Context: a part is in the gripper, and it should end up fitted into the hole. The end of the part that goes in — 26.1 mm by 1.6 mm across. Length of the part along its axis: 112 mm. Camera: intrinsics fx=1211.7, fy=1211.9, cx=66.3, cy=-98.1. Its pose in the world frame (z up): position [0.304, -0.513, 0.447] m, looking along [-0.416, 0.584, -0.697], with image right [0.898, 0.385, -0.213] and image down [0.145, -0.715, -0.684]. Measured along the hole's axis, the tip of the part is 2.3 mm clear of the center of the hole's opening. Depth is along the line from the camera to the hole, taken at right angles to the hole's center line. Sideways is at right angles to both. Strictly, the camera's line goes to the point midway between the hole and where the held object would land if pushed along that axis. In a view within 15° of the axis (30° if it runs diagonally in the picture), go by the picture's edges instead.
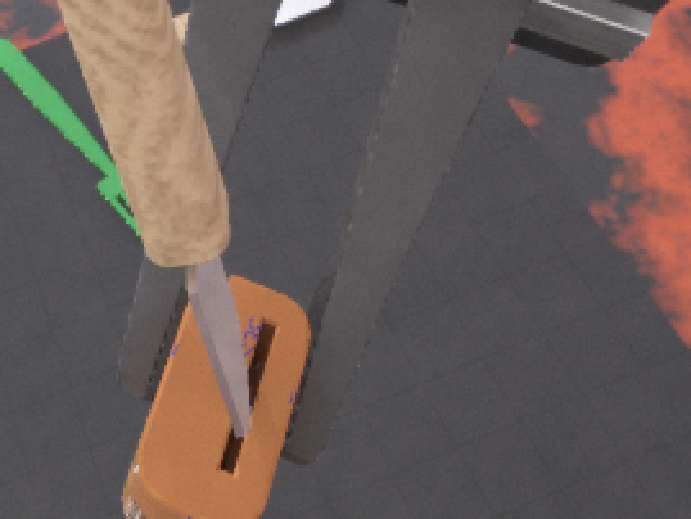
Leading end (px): (247, 402)
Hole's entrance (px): (249, 394)
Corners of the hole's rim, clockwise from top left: (263, 320), (277, 326), (234, 474), (219, 467)
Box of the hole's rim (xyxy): [219, 320, 277, 474]
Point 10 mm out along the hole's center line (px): (259, 376)
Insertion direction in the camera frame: [-0.05, 0.62, 0.79]
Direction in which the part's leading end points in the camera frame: [0.29, 0.85, 0.44]
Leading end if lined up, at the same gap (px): (251, 390)
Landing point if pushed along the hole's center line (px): (245, 406)
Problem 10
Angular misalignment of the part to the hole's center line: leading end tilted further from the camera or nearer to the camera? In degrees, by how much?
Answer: 10° nearer
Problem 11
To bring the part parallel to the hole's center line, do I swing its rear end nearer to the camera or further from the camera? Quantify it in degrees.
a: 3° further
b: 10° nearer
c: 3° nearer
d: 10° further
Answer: b
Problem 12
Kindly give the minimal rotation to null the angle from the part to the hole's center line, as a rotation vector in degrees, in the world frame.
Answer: [14, 28, -4]
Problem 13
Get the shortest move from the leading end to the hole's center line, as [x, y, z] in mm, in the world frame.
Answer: [0.0, 2.3, 0.0]
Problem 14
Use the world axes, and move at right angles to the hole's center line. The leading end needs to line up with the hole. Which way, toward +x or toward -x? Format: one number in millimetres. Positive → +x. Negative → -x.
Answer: 0
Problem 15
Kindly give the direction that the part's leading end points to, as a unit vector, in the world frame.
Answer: [0.20, -0.24, -0.95]
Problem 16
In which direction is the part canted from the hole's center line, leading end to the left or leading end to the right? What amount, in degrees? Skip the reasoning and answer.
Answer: 30° right
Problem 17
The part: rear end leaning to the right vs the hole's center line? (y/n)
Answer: No
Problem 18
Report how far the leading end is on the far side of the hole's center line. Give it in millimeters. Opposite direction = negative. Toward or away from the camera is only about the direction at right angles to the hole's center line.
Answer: -2
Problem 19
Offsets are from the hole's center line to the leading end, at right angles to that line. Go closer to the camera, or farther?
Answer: Farther.
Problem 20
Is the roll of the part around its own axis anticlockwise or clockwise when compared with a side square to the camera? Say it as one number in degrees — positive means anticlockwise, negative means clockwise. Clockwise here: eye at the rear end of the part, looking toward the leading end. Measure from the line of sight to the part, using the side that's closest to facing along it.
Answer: -12
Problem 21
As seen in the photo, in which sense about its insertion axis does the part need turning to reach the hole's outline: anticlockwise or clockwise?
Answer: clockwise
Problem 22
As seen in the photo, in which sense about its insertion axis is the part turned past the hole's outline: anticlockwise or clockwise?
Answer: anticlockwise
